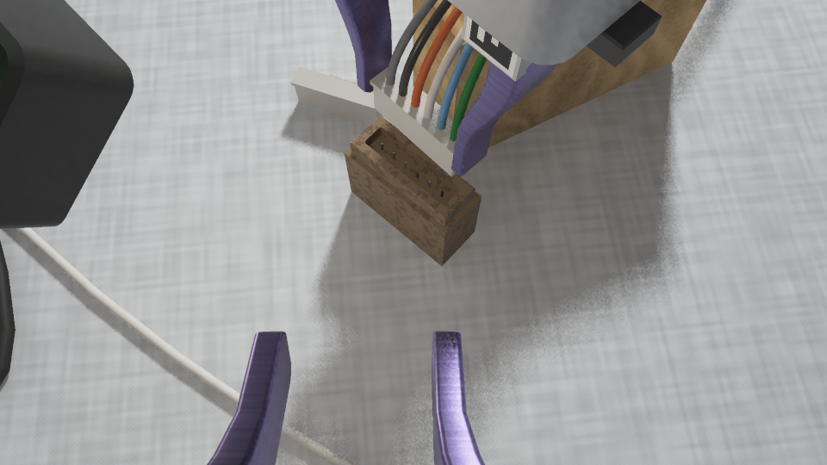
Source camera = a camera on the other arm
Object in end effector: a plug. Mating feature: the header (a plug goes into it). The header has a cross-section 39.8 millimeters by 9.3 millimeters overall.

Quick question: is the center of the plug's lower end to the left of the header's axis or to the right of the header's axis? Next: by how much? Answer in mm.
right, 3.0 mm
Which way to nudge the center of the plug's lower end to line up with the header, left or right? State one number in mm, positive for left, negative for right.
3.0
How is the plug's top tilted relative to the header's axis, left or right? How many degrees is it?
right, 2°
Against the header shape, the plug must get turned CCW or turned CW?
CCW
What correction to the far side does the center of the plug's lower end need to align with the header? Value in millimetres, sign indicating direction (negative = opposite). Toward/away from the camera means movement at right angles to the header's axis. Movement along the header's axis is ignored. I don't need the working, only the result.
-2.8
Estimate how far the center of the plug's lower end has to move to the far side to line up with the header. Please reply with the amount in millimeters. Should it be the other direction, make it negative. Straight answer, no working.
-2.8
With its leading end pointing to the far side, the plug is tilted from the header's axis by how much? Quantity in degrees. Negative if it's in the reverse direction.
-2
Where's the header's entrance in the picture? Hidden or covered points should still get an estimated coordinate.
x=411, y=165
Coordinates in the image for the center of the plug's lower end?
x=420, y=134
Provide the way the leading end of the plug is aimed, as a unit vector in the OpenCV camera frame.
[-0.03, 0.42, 0.91]
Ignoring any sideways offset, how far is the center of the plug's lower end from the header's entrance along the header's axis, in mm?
16.6 mm
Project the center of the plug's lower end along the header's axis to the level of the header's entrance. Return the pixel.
x=420, y=158
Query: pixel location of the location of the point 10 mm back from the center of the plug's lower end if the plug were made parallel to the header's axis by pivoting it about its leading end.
x=420, y=118
